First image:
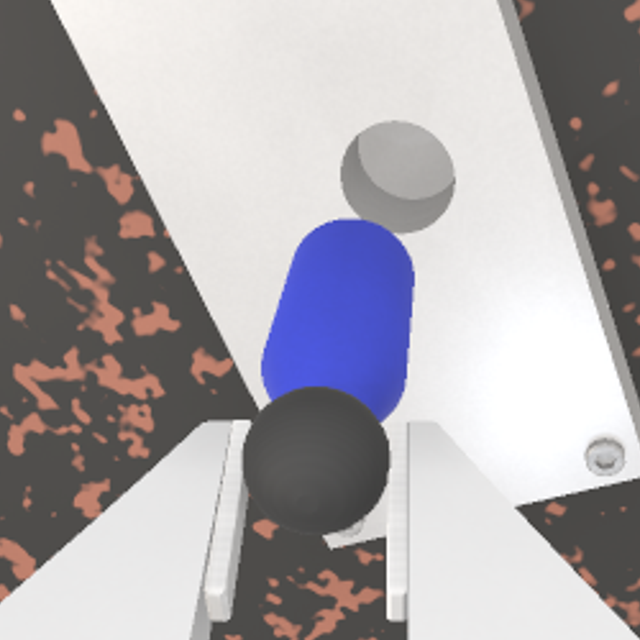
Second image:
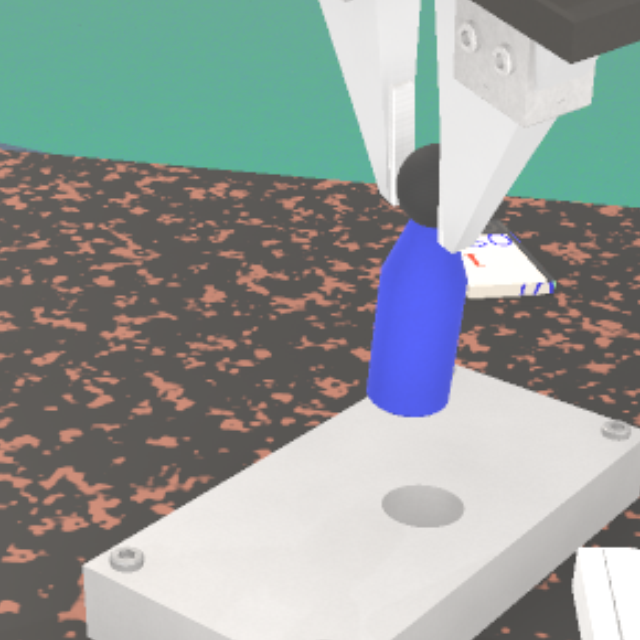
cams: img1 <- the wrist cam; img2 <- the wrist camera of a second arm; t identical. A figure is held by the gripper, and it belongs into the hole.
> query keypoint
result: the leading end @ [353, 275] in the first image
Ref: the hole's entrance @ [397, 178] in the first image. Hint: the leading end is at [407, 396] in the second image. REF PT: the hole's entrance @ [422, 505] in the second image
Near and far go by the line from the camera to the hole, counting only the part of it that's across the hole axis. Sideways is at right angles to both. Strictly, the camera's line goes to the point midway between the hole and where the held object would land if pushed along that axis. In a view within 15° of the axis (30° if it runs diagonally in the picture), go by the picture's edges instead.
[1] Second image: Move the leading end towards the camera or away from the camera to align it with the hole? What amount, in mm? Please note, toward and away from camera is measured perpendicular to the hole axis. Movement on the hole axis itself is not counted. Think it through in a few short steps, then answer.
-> The second image: leading end at [407, 396], hole at [422, 505]
The first image: leading end at [353, 275], hole at [397, 178]
Let g be the gap along the axis, d the offset away from the second image's camera, and s the offset to the right in the second image
s ≈ -4.6 mm
In the second image it looks 19.6 mm out along the axis: 0.86 g + 0.51 d = 19.6
In the first image it looks -0.3 mm across the axis (right is positive): -0.97 d + 0.24 s = -0.3
Solving: g = 23.3 mm, d = -0.8 mm
Answer: away, 0.8 mm
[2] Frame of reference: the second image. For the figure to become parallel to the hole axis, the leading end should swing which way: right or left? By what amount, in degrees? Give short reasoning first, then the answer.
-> Leading end at [407, 396]
30 mm back along its center line: [428, 245]
If it were straight, that would be at [419, 238]
The difference has a component of 9.6 px right
At about 5.89 px/mm, that's 9.6 / 5.89 = 1.6 mm
Its tail end leans asin(1.6 / 30) = 3° that way, so its leading end points left
Answer: right, 3 degrees
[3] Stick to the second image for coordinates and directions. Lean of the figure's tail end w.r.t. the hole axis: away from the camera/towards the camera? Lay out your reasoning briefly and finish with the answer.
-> If it were straight, the figure would be seen about 63° from end-on
It's seen about 59° from end-on
Its tail end leans 63 - 59 = 4° towards the camera, so its leading end points away from the camera
Answer: towards
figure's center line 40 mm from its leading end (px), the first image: [317, 457]
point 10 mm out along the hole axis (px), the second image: [426, 460]
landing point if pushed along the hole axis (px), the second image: [398, 506]
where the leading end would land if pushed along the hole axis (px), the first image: [383, 207]
